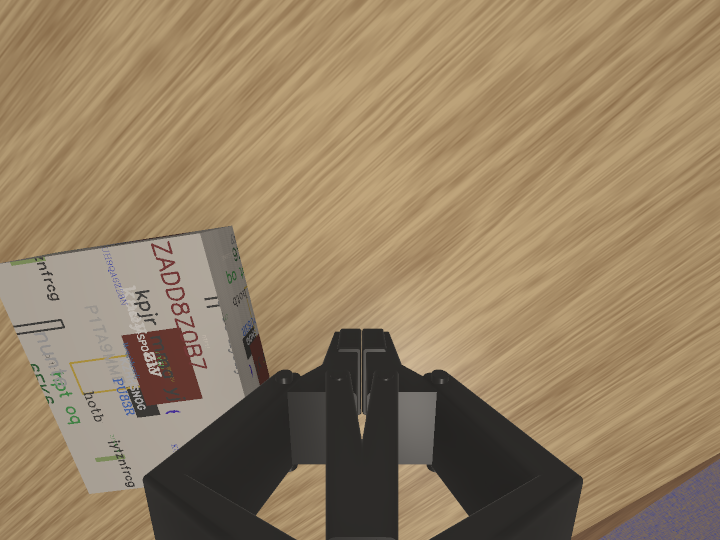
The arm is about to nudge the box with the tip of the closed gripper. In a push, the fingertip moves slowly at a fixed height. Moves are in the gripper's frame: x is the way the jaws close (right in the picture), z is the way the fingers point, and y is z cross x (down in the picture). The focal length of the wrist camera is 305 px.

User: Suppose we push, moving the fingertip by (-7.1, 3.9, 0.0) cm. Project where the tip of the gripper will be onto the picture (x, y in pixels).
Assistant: (196, 442)

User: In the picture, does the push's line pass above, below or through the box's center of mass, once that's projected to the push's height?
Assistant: Below it

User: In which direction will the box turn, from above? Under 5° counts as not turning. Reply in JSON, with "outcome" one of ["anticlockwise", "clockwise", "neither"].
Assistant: {"outcome": "clockwise"}

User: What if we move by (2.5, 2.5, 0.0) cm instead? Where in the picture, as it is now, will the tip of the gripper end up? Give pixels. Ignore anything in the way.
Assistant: (422, 413)

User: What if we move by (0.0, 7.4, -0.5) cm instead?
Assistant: (362, 517)

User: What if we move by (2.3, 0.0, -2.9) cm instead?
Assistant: (437, 410)

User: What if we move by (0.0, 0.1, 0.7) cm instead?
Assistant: (361, 352)

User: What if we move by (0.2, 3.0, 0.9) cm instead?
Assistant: (366, 409)

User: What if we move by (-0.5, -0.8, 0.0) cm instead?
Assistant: (348, 341)
